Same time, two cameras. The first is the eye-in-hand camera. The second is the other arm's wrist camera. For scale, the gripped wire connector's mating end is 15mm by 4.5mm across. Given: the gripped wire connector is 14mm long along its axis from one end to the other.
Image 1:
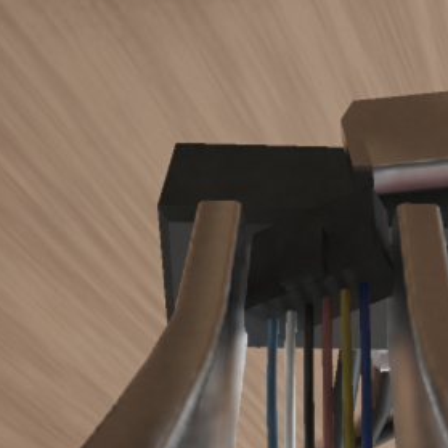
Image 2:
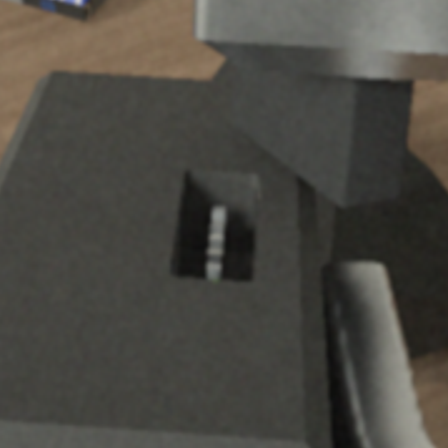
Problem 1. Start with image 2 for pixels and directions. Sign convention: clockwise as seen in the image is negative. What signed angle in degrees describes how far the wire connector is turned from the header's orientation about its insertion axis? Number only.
28
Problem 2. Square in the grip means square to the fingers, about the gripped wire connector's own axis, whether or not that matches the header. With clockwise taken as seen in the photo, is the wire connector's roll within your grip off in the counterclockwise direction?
Yes
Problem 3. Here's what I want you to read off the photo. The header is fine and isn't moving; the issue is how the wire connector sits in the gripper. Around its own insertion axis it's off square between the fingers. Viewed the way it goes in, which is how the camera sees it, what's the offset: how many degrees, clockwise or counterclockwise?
28 degrees counterclockwise
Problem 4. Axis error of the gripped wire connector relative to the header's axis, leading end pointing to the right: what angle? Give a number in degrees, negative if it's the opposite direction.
0
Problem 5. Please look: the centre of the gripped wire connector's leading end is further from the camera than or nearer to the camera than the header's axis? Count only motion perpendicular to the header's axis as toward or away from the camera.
further
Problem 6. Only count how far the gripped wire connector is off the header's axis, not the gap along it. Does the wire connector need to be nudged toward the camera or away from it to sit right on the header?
Toward it
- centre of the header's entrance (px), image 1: (390, 261)
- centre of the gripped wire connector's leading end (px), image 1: (319, 223)
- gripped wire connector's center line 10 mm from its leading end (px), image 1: (318, 277)
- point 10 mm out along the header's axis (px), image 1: (395, 316)
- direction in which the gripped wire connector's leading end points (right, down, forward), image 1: [-0.02, -0.52, 0.85]
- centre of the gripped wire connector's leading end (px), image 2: (311, 161)
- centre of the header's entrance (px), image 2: (217, 221)
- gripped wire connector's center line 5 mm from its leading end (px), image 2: (317, 87)
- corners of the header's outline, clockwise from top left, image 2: (184, 169), (259, 174), (255, 282), (168, 277)
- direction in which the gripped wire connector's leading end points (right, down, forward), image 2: [-0.04, 0.90, 0.43]
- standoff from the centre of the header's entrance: 0.8 mm
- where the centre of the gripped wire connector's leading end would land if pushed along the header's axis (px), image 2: (310, 173)
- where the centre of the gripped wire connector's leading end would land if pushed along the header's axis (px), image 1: (319, 218)
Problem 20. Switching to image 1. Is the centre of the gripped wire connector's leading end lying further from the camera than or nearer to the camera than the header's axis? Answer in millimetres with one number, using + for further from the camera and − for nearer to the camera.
-6.4
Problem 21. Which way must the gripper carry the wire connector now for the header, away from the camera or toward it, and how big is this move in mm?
Away from the camera, 6.4 mm.
